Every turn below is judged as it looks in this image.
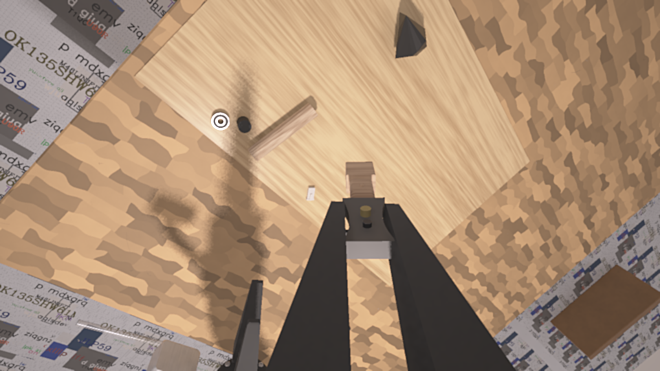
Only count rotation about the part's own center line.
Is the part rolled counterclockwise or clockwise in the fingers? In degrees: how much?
Counterclockwise, 3.2°
